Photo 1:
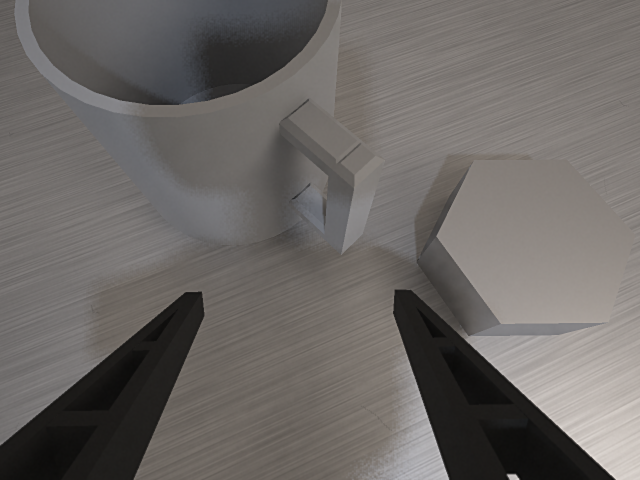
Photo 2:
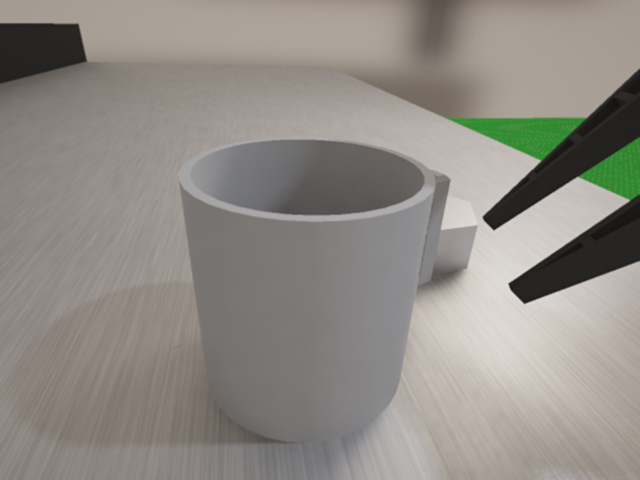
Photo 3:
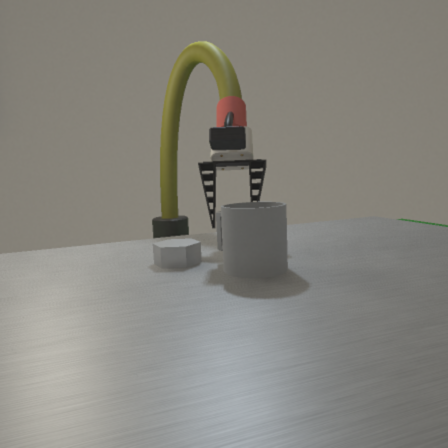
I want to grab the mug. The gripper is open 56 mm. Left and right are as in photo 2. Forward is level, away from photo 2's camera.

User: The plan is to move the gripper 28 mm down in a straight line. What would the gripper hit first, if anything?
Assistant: Nothing
